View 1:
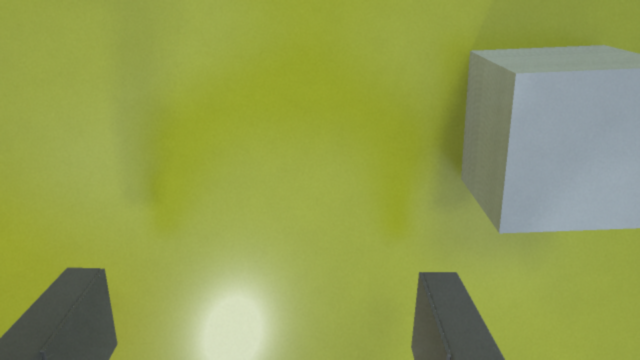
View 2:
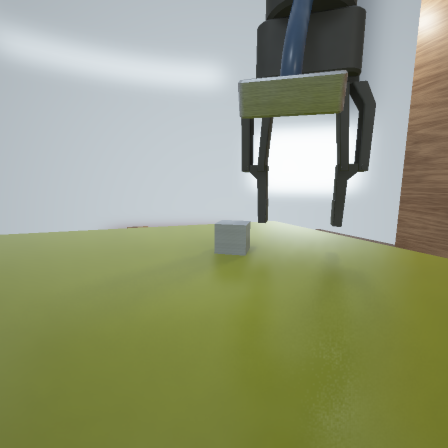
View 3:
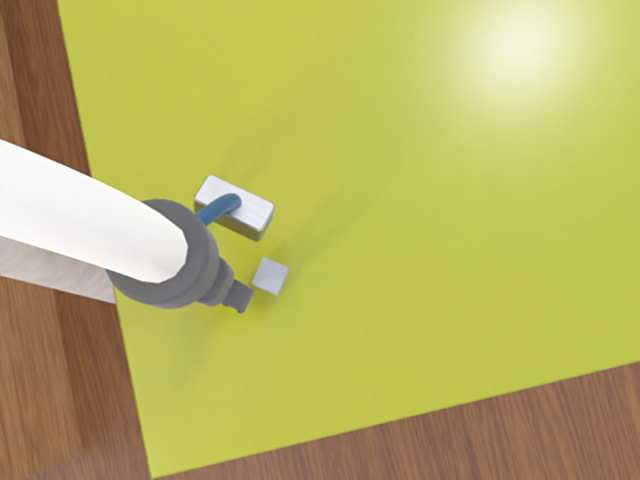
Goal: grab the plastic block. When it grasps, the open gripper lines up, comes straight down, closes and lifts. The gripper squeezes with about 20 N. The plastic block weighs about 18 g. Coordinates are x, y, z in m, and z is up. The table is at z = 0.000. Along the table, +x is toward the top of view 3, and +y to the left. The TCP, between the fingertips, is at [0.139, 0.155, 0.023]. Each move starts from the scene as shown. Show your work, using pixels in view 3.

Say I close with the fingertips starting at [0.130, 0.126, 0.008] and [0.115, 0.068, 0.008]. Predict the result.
Open fingertips: [234, 291] and [292, 306]
Their height above the table: 0.008 m
Way in: clear.
The fingers overlap it by 0.018 m from their tips.
They only catch its edge, so the first finger pushes it aside.
Answer: A finger catches its edge, and pushes it aside.

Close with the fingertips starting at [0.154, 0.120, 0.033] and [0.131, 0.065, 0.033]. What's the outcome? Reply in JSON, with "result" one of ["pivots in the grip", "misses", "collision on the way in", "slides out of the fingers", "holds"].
Open fingertips: [238, 264] and [295, 288]
Their height above the table: 0.033 m
Way in: clear.
Between the pads: nothing. They close 0.007 m short of it.
Answer: {"result": "misses"}

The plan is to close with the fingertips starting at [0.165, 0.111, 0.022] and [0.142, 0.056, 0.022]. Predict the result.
Open fingertips: [249, 254] and [304, 277]
Their height above the table: 0.022 m
Way in: clear.
The fingers overlap it by 0.004 m from their tips.
Width at the pads: 0.027 m
Once gripped, the pads press on it head-on.
Weight: about 18 g
Center of mass: [271, 276], 0.010 m horizontally from the middle of where it's gripped
The pads can hold that.
Answer: It's held firmly, and lifts cleanly.
